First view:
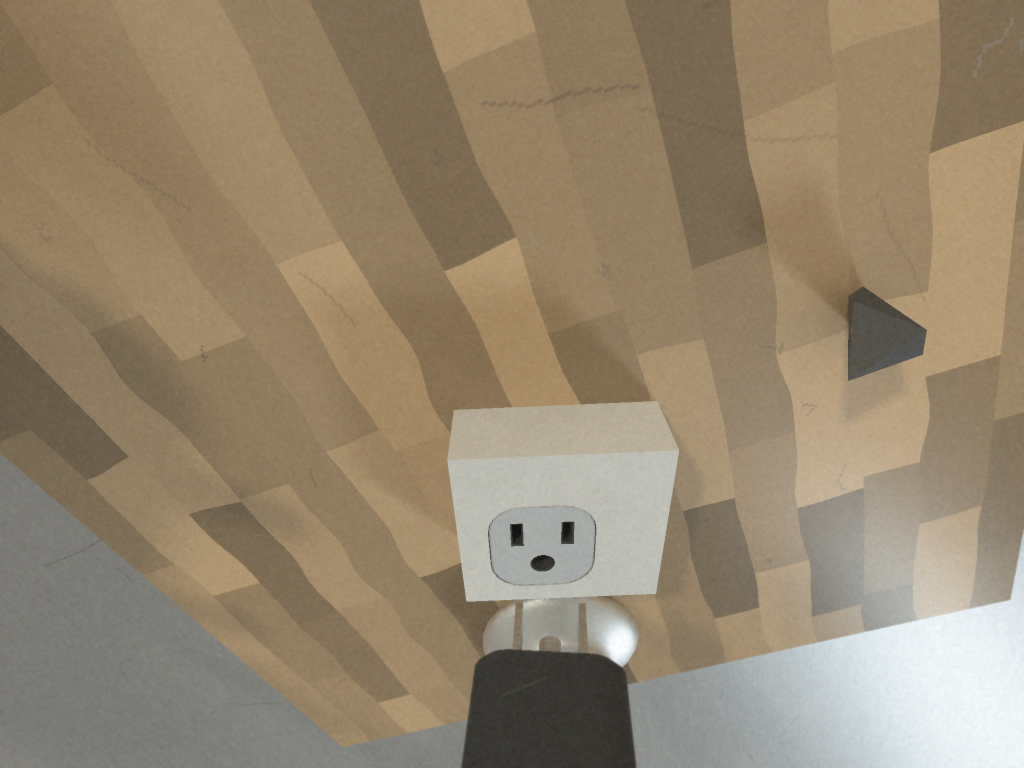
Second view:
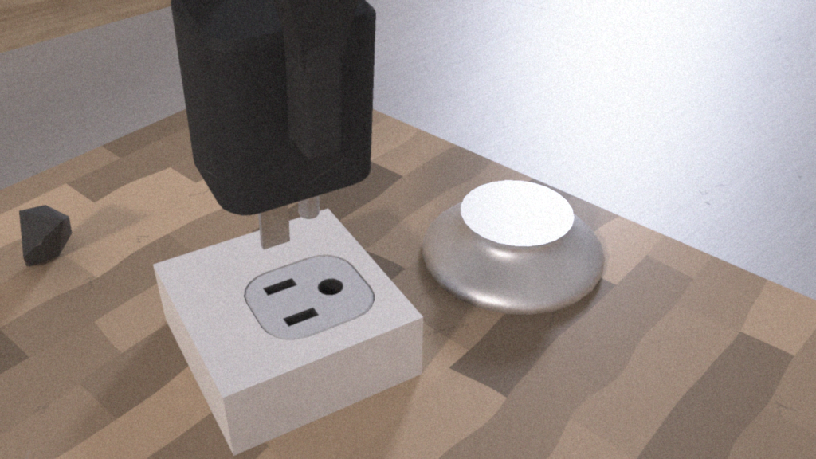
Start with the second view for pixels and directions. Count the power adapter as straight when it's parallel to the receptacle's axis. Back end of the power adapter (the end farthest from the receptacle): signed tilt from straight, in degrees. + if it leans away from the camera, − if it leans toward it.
-4.8°
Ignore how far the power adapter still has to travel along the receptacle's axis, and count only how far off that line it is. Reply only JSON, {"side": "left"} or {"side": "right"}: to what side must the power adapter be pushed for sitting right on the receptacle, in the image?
{"side": "right"}
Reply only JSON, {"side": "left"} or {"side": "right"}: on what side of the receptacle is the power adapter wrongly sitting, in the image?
{"side": "left"}
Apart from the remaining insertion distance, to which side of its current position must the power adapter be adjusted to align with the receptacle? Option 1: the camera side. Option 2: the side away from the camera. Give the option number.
2
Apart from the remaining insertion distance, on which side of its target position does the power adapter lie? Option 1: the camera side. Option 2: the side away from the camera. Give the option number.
1
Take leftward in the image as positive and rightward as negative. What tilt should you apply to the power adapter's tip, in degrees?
-2.1°
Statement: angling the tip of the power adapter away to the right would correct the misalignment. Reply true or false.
true
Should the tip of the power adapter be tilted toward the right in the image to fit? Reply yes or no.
yes
